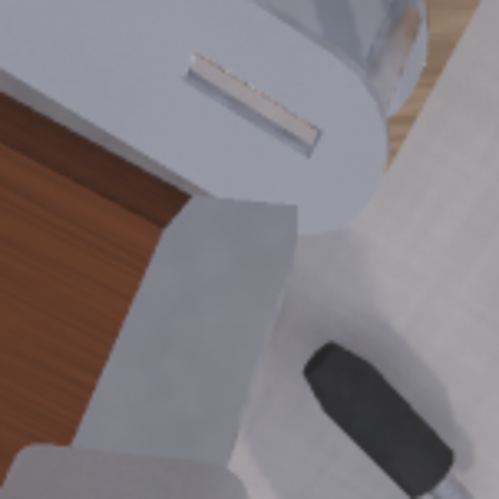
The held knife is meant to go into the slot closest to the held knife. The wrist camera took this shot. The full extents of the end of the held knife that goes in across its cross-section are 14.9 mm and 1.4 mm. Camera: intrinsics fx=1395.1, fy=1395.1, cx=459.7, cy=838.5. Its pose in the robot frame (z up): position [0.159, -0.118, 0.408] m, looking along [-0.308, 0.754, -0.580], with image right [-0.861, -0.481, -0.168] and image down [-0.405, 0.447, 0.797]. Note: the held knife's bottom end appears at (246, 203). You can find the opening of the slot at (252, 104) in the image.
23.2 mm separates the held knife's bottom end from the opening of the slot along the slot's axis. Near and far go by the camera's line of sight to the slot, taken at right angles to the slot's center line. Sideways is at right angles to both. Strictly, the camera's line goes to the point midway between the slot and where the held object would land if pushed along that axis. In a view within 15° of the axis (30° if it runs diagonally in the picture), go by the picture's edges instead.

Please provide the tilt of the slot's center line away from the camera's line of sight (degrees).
31

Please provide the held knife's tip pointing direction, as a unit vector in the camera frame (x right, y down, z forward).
[0.13, -0.82, 0.56]

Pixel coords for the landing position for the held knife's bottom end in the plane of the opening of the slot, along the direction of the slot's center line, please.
(294, 102)

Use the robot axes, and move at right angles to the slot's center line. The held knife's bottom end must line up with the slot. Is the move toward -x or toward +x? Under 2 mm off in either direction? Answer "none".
+x

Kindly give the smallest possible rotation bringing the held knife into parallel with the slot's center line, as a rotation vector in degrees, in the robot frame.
[0, 3, 0]

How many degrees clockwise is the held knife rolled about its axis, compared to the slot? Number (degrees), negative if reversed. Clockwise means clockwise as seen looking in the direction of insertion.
-27

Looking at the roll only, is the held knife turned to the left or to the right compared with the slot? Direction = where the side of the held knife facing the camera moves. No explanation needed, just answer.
left

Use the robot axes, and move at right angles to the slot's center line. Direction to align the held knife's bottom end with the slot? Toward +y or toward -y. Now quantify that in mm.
3 mm +y

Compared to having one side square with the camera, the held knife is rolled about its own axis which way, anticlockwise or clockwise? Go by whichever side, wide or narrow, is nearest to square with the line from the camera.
anticlockwise

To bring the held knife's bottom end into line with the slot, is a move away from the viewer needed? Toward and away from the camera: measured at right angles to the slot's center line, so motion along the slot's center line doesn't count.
yes

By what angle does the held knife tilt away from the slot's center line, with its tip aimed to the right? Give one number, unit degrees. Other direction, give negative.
-3

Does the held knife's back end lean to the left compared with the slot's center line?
no
